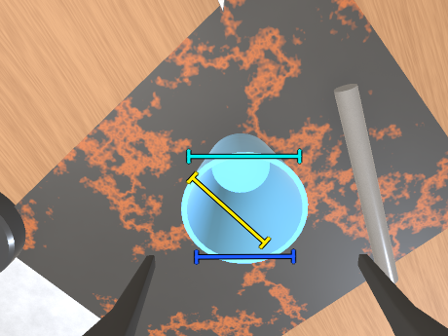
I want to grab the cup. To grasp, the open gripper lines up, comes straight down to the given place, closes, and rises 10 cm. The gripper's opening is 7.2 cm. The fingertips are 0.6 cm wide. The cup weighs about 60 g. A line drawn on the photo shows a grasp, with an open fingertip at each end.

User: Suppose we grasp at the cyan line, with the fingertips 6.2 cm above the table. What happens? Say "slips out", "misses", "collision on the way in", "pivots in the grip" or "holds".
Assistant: slips out
